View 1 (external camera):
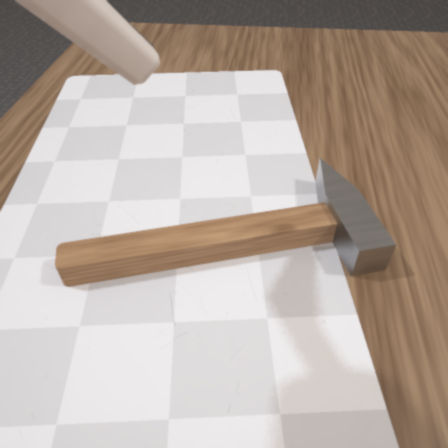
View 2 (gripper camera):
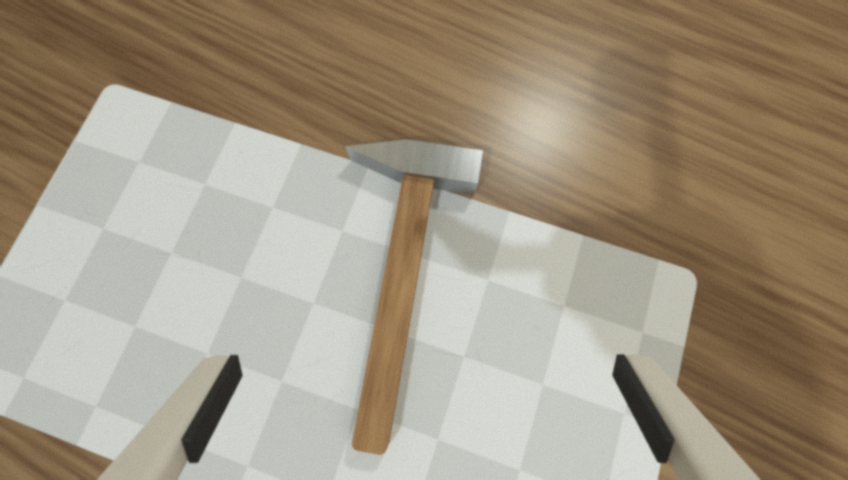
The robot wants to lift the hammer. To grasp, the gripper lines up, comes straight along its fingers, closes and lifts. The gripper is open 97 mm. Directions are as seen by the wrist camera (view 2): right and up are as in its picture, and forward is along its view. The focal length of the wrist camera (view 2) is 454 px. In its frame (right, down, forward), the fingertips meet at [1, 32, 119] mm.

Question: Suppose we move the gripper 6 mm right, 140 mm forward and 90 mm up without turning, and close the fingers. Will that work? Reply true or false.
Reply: false
